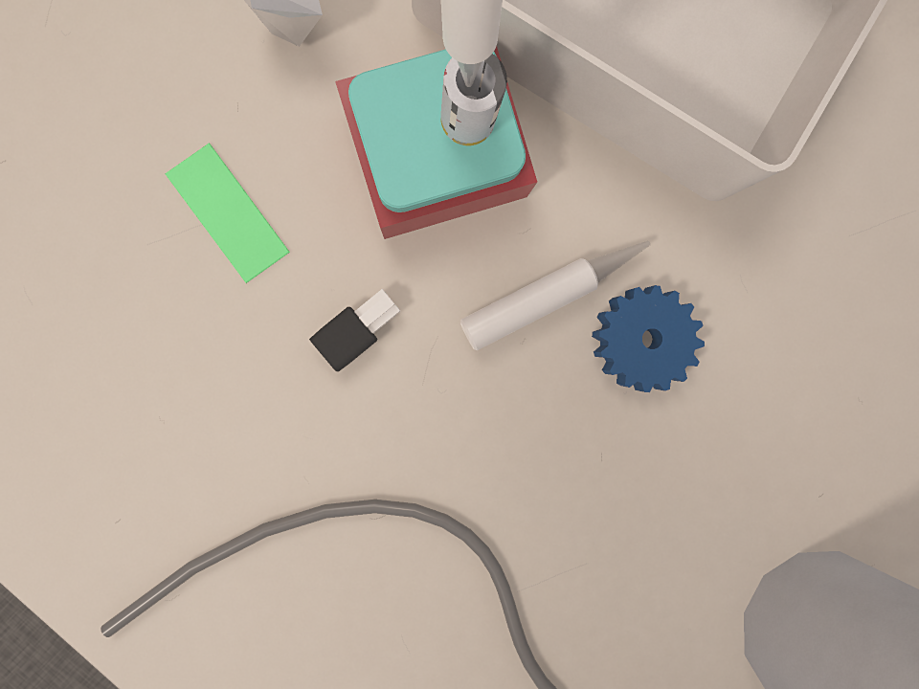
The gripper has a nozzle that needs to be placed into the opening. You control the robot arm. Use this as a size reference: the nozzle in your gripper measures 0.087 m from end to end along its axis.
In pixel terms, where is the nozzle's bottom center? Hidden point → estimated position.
(468, 83)

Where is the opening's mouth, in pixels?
(475, 79)

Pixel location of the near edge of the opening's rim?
(471, 98)

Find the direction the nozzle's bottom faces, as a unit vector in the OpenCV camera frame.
[0.00, 0.00, 1.00]

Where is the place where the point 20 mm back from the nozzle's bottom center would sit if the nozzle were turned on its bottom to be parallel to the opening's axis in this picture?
(474, 53)

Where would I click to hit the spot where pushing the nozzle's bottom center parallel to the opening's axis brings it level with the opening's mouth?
(468, 87)

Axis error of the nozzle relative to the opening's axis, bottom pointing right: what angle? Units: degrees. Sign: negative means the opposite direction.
3.4

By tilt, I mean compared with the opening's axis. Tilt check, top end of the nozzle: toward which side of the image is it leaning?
Left

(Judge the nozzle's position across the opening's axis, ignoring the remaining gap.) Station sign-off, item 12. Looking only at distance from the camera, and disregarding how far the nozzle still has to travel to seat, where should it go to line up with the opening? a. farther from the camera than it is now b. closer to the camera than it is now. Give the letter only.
a
